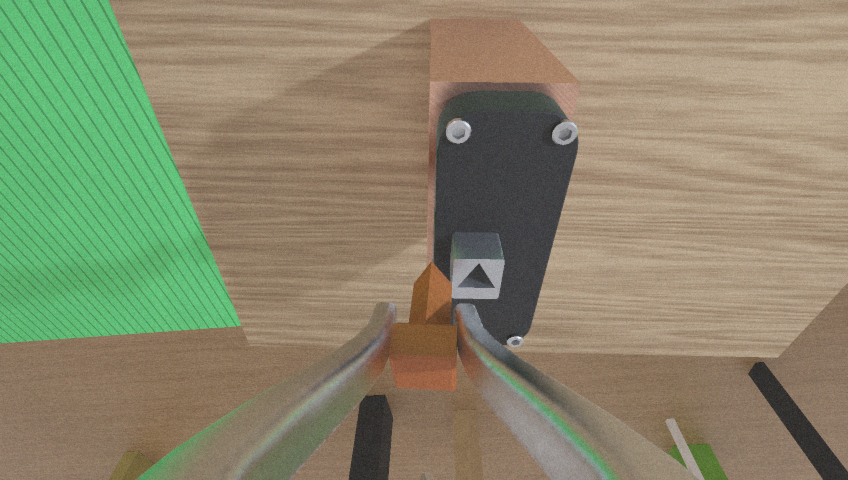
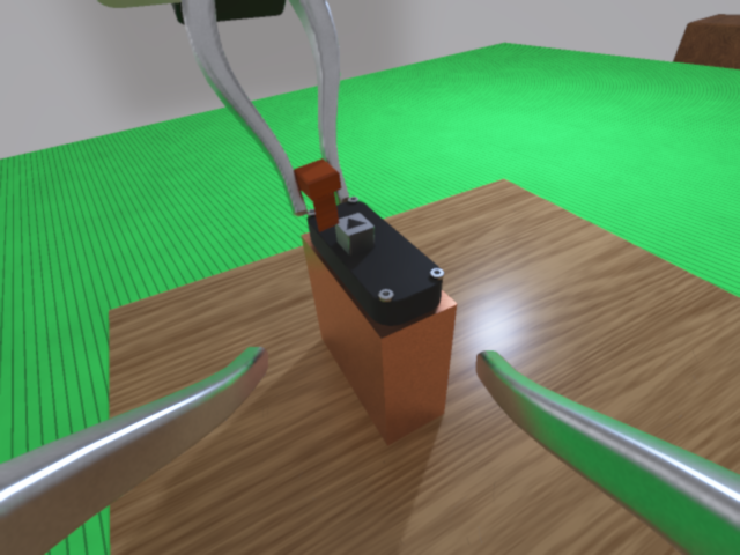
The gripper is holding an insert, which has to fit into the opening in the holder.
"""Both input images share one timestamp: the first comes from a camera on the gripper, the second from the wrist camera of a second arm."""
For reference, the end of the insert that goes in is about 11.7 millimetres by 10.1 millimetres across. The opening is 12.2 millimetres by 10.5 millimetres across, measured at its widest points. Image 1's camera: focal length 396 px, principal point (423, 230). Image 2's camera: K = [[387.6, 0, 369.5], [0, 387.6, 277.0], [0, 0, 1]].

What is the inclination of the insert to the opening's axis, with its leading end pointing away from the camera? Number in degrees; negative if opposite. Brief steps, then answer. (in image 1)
If it were straight, the insert would be seen about 44° from end-on
It's seen about 50° from end-on
Its rear end leans 50 - 44 = 6° further from the camera, so its leading end points nearer to the camera
So: -6

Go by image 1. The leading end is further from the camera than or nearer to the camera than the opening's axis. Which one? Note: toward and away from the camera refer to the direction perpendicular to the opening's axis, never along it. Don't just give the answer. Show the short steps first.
Image 1: leading end at (432, 275), opening at (476, 279)
Image 2: leading end at (326, 224), opening at (353, 223)
Let g be the gap along the axis, d the offset away from image 1's camera, and s the offset to the right in image 1
s ≈ -13.4 mm
In image 1 it looks -2.6 mm out along the axis: 0.71 g + 0.71 d + 0.05 s = -2.6
In image 2 it looks 0.7 mm out along the axis: 0.85 g - 0.45 d + 0.26 s = 0.7
Solving: g = 2.3 mm, d = -5.0 mm
So: Nearer

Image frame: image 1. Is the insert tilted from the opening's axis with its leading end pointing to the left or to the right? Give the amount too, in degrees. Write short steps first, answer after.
Leading end at (432, 275)
30 mm back along its center line: (424, 369)
If it were straight, that would be at (432, 363)
The difference has a component of 9.9 px to the left
At about 4.12 px/mm, that's 9.9 / 4.12 = 2.4 mm
Its rear end leans asin(2.4 / 30) = 5° that way, so its leading end points to the right
So: 5° right

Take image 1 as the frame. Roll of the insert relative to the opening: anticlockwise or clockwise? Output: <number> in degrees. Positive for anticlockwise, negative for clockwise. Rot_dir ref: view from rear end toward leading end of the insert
3
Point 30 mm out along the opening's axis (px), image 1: (488, 364)
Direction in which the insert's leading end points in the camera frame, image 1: [0.09, -0.68, 0.73]
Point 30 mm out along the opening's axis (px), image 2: (348, 168)
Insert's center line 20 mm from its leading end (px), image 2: (319, 191)
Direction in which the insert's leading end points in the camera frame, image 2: [0.07, 0.69, 0.72]
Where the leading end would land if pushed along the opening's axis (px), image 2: (326, 228)
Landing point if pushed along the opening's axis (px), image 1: (432, 270)
